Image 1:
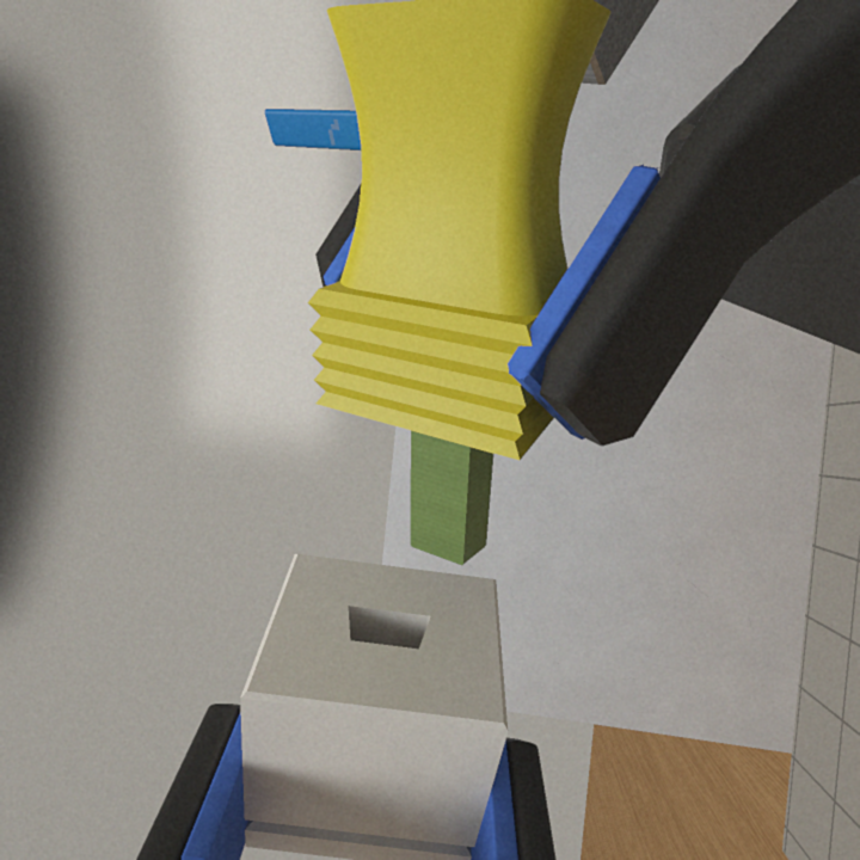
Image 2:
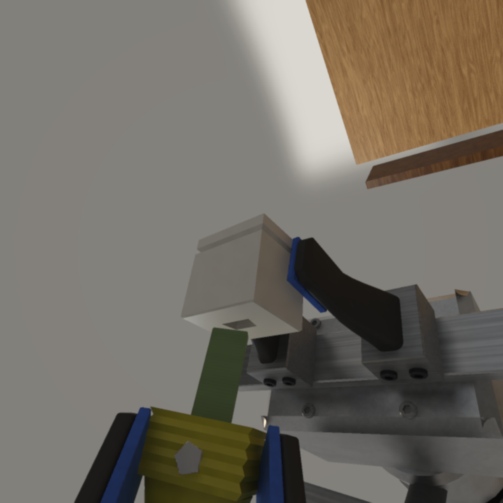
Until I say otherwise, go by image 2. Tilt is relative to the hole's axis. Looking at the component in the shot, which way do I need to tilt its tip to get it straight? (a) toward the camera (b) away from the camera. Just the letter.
b
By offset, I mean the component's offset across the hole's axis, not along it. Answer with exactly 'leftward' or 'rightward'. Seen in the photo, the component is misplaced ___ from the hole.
leftward
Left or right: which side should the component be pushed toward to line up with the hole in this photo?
right
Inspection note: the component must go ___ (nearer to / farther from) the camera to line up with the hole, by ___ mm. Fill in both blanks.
Farther from, 8.2 mm
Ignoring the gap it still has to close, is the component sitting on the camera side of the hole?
Yes
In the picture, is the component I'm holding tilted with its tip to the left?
No
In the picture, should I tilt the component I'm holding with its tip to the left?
Yes
